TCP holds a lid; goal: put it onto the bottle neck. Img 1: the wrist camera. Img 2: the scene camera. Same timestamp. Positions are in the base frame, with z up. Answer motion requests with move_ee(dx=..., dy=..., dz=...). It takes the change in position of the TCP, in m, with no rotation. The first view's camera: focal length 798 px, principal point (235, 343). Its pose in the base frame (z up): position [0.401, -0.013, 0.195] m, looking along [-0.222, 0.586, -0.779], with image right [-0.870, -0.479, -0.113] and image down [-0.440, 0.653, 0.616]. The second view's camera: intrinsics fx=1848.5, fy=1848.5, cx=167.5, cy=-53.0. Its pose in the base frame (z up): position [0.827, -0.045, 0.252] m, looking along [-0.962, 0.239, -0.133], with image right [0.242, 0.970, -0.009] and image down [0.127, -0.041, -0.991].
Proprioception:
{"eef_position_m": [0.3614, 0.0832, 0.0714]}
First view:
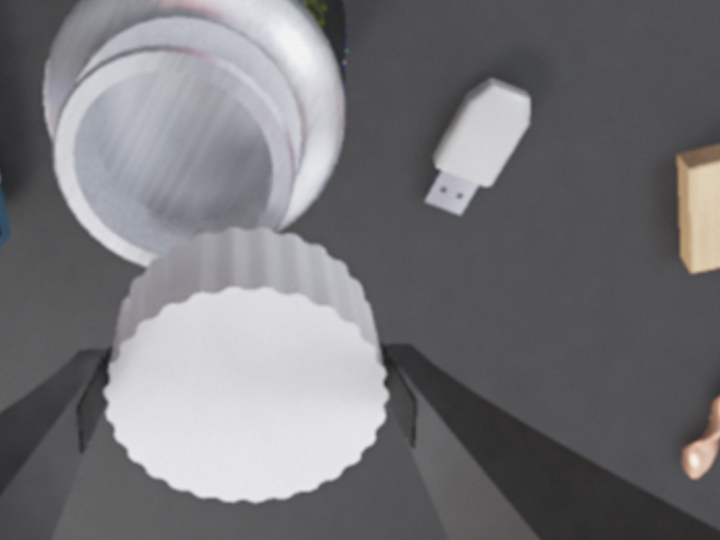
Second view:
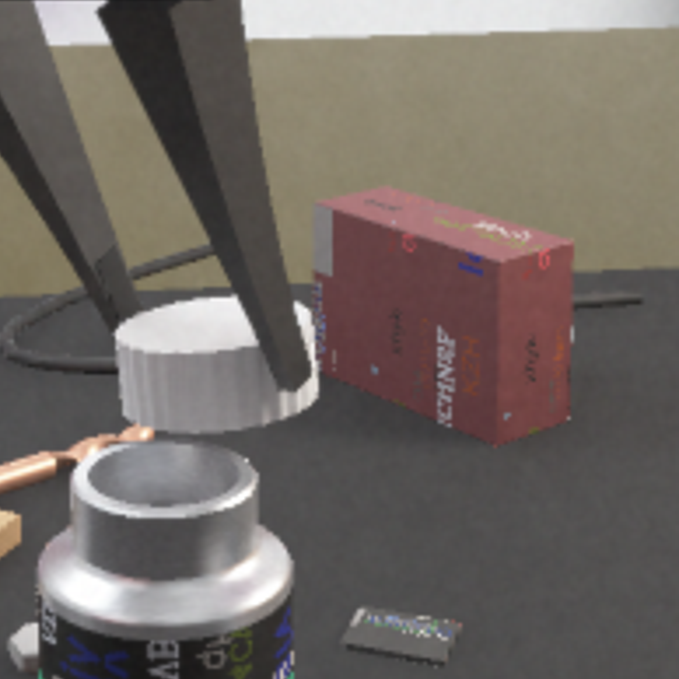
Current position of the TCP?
[0.3614, 0.0832, 0.0714]
